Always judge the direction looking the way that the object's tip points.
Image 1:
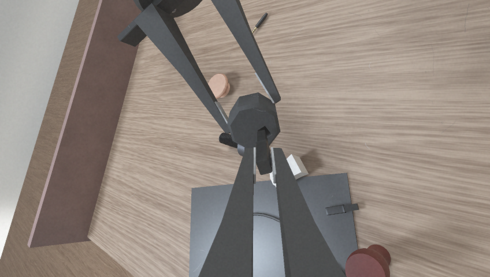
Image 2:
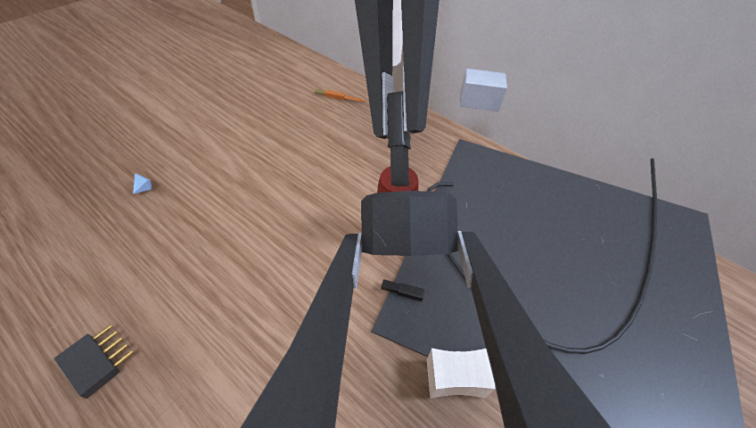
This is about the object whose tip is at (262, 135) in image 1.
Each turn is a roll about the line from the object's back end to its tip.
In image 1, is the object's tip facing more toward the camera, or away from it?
away
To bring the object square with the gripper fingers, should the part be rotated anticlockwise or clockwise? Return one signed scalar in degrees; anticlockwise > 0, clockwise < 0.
-16
